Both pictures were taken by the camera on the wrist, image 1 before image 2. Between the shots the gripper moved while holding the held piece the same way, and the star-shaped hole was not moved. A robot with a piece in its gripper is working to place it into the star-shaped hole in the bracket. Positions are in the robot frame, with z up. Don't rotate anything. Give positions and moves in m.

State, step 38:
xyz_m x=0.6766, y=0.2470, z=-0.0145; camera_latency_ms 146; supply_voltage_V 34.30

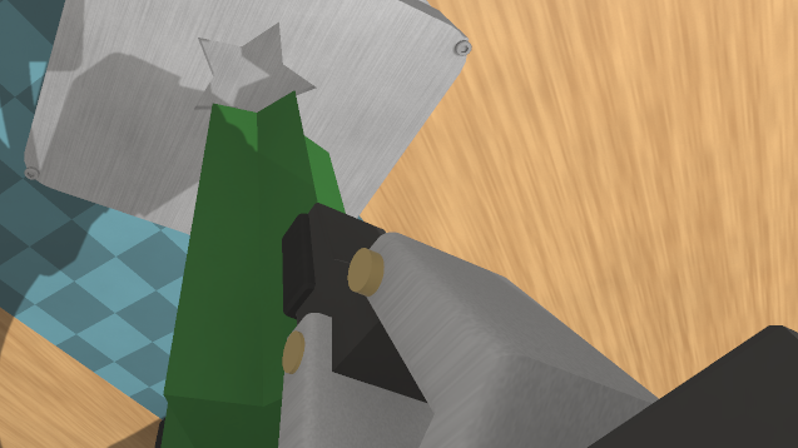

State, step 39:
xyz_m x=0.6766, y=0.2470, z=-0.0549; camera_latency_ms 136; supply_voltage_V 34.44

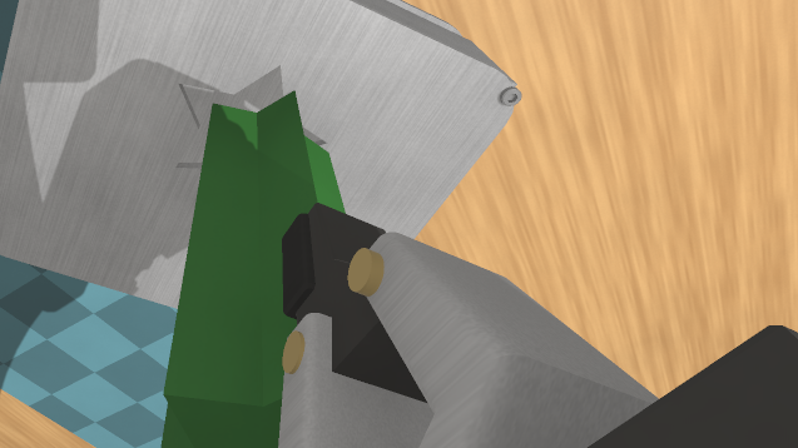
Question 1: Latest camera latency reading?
136 ms
